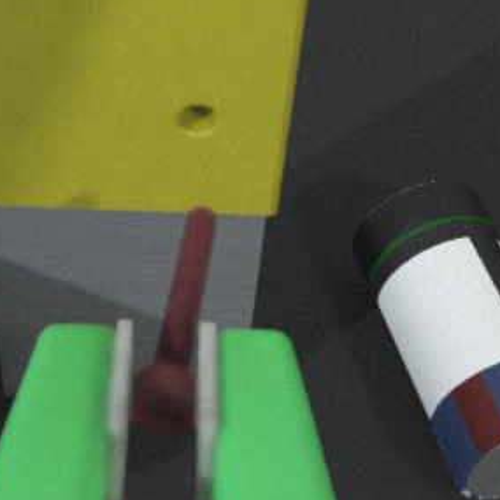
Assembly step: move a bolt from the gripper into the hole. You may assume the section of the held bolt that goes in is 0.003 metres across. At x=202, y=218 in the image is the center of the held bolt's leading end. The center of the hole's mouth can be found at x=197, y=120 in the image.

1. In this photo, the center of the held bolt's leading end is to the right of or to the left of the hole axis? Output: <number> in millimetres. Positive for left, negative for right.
-0.7
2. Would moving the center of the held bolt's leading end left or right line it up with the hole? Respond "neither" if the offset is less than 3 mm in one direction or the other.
neither
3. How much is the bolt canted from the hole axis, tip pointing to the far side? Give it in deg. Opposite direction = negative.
14.7
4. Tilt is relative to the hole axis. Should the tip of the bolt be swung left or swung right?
It should be swung left.
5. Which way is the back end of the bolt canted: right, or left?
It's canted left.
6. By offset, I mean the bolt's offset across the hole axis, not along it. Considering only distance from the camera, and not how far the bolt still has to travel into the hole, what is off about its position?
It is too close to the camera
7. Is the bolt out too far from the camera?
No
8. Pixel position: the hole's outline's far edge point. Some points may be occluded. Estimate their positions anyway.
x=197, y=134
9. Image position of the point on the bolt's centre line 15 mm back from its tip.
x=180, y=322
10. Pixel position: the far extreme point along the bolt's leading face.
x=201, y=230
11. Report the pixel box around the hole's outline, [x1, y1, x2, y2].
[177, 106, 218, 134]
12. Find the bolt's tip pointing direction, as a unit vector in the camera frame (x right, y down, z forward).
[0.09, -0.52, 0.85]
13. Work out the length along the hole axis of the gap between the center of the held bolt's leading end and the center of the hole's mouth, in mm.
18.4
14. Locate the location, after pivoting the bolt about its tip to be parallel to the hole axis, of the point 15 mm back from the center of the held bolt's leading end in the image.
x=199, y=352
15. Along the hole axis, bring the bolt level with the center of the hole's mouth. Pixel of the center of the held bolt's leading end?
x=205, y=82
